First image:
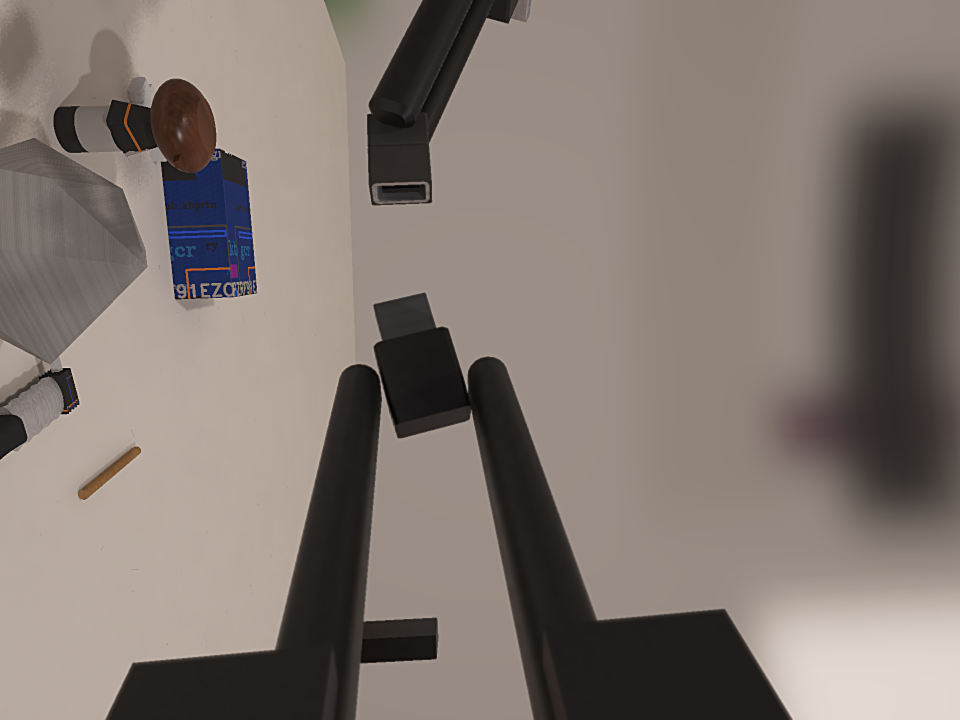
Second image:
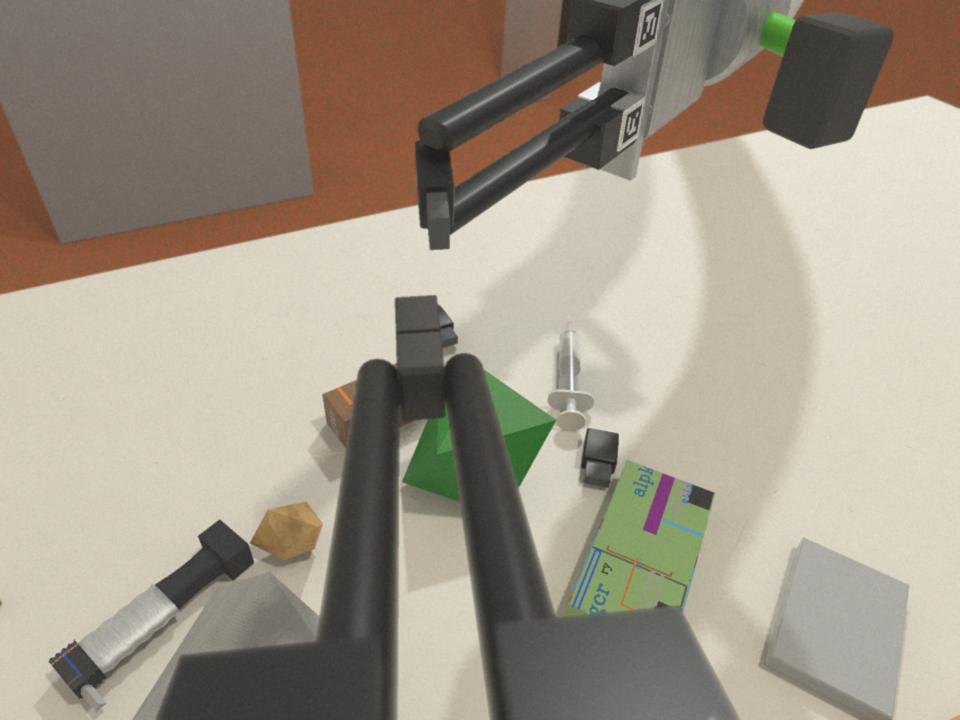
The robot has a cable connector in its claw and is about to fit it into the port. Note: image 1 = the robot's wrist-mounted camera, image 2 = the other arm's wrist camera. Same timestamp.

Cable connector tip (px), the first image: (400,303)
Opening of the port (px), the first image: (401,192)
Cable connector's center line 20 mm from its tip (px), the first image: (421,380)
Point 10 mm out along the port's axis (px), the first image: (402,224)
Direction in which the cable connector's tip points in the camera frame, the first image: [-0.28, -0.88, 0.38]
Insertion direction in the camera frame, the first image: [-0.09, -0.91, 0.41]
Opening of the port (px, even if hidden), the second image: (417,322)
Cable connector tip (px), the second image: (439,235)
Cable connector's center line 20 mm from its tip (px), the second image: (434,185)
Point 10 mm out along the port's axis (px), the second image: (415,296)
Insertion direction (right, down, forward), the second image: [0.11, 0.70, -0.70]
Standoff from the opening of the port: 38 mm
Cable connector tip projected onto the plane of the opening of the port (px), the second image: (449,325)
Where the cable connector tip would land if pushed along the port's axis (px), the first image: (394,173)

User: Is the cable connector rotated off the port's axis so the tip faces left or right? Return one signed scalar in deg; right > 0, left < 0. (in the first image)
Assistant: -12

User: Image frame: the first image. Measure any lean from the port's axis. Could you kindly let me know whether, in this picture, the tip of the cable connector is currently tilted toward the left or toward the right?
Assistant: The tip is tilted toward the left.

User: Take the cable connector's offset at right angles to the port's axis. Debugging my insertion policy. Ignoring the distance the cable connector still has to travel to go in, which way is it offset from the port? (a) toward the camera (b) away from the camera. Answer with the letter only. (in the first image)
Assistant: a

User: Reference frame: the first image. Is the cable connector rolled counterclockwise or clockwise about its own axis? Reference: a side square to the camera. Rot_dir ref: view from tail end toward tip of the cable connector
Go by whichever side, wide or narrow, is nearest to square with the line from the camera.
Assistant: Clockwise

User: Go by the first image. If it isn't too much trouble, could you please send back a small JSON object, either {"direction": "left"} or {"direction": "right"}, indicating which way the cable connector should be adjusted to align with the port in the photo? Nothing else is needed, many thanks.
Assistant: {"direction": "right"}

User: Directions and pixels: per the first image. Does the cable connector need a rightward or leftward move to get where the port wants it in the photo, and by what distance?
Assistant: Rightward, 2 mm

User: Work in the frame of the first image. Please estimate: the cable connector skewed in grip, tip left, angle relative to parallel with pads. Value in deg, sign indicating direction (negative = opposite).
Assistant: +12
